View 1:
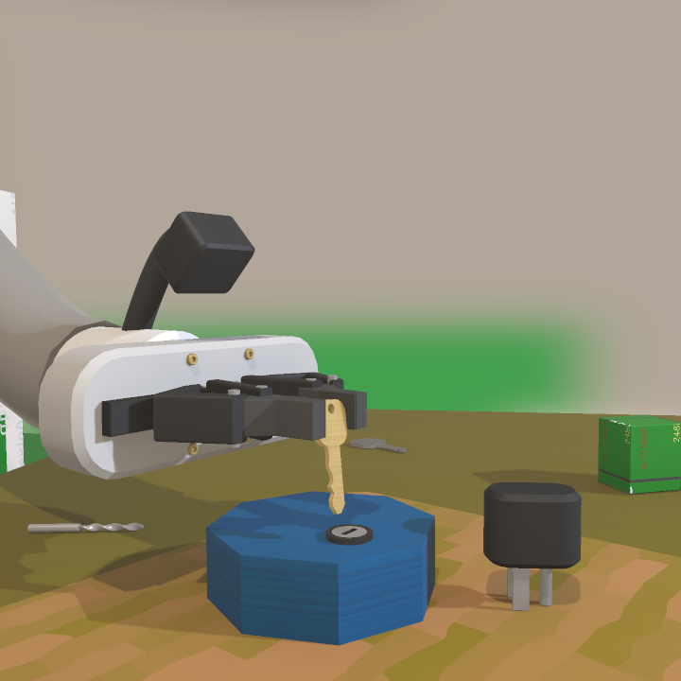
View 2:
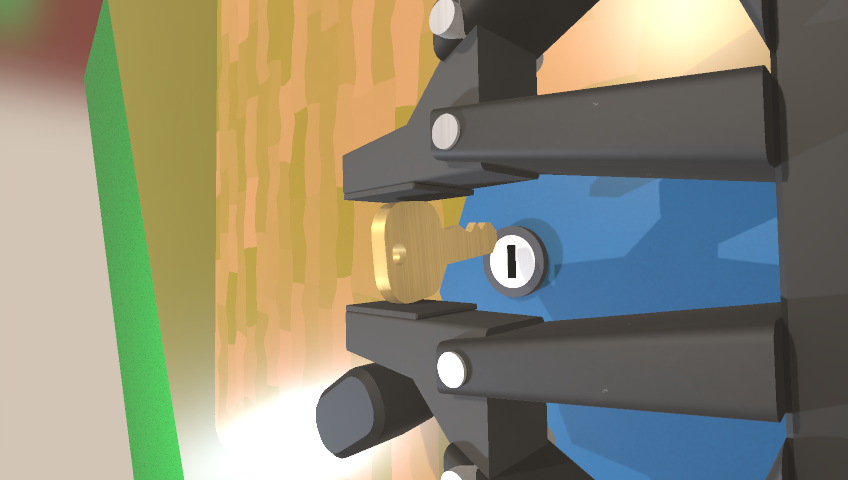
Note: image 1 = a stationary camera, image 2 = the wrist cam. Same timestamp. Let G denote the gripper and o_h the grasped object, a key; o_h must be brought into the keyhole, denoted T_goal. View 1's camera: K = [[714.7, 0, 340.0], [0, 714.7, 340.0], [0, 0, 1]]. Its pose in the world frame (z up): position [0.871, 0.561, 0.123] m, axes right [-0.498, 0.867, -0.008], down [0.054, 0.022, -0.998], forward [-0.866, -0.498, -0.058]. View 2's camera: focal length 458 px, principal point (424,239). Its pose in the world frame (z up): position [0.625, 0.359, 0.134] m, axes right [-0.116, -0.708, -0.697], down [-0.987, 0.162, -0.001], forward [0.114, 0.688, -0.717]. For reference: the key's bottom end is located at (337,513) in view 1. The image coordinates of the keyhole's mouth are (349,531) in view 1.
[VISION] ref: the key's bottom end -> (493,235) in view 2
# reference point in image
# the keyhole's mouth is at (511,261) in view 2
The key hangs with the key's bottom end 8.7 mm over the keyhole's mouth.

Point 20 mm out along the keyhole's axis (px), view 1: (348,481)
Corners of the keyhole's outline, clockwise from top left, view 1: (340,533), (353,528), (358,529), (345,535)
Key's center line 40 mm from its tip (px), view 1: (328,410)
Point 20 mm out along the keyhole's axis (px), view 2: (462,264)
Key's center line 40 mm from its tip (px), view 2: (394,253)
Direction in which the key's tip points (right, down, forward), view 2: [0.56, -0.09, 0.83]
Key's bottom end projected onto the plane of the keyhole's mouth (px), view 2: (513,235)
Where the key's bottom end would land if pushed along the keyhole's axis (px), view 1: (337,535)
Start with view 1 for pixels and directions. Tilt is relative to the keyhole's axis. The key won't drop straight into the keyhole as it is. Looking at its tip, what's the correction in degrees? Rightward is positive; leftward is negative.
-5°
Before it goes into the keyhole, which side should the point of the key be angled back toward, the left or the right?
It should be angled back toward the left.
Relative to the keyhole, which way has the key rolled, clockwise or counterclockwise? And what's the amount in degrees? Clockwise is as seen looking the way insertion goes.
0°
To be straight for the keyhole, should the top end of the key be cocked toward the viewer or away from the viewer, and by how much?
Toward the viewer, 10°
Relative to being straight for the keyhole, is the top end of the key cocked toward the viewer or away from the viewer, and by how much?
Away from the viewer, 10°
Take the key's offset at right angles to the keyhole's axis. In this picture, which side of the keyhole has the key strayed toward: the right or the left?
It has strayed toward the left.
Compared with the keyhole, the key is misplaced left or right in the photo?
Left
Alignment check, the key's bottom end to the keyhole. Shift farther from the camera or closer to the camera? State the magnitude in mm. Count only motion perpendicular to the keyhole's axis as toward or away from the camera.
Farther, 5 mm
